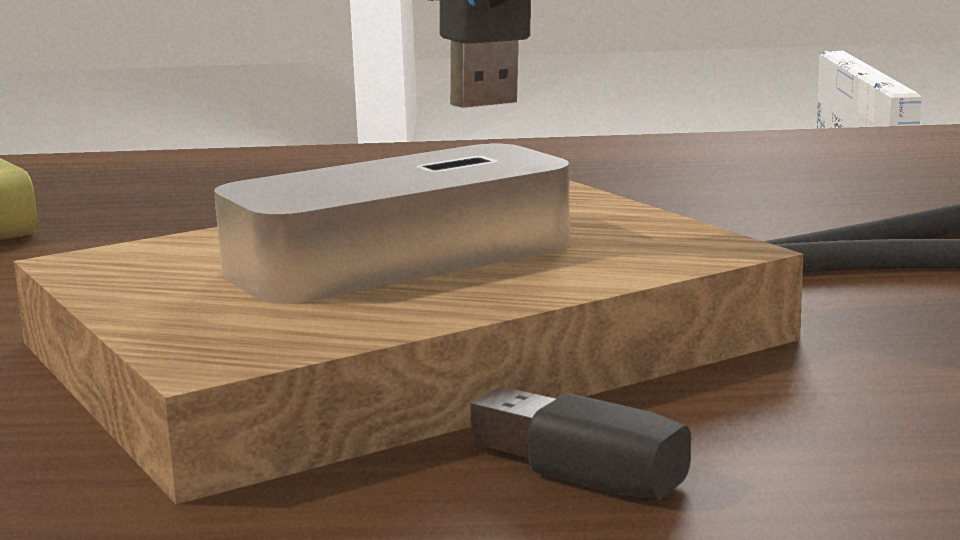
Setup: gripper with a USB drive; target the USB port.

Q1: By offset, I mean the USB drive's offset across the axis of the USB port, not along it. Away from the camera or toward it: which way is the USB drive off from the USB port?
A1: toward
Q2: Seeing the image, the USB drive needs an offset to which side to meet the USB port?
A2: The left
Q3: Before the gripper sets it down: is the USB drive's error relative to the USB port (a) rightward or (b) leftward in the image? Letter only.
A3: a
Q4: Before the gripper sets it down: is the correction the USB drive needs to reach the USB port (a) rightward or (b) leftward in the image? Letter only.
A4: b
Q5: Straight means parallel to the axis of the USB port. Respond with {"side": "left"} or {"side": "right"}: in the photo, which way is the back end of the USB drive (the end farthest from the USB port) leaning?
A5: {"side": "right"}
